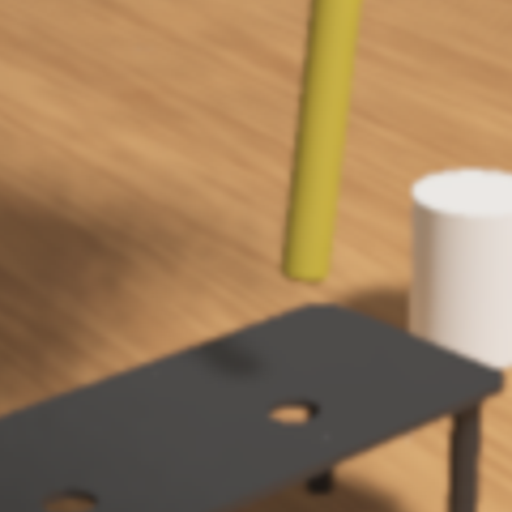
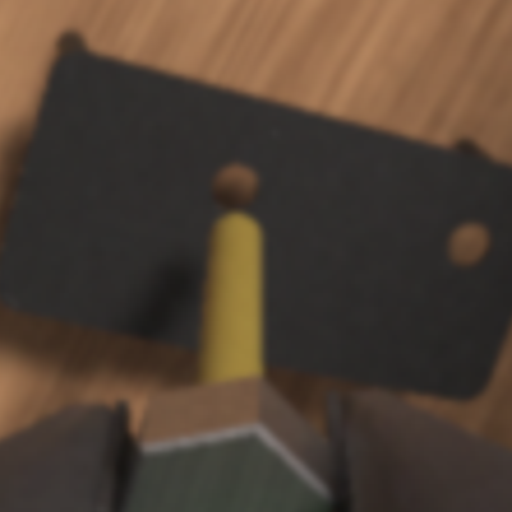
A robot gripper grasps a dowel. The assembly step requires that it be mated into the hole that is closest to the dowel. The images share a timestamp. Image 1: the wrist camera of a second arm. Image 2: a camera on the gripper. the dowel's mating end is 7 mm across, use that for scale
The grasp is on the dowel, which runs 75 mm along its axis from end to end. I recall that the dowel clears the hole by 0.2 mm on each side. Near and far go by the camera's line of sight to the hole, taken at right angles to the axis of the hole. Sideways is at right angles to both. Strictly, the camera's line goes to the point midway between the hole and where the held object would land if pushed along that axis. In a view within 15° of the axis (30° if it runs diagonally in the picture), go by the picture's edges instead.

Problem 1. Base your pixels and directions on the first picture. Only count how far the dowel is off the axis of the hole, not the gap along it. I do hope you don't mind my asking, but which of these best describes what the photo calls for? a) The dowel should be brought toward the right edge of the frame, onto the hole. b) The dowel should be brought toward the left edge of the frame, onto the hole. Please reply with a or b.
b
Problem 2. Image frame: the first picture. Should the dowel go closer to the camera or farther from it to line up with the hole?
Closer
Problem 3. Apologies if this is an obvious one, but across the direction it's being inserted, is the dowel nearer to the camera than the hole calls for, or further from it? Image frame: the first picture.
further
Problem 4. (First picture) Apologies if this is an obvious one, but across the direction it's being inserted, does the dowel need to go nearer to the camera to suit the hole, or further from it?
nearer
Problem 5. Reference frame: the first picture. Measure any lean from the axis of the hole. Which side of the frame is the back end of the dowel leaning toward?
Right
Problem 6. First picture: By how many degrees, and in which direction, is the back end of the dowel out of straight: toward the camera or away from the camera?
9.5°, away from the camera
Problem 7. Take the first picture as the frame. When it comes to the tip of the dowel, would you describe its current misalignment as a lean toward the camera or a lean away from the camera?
Toward
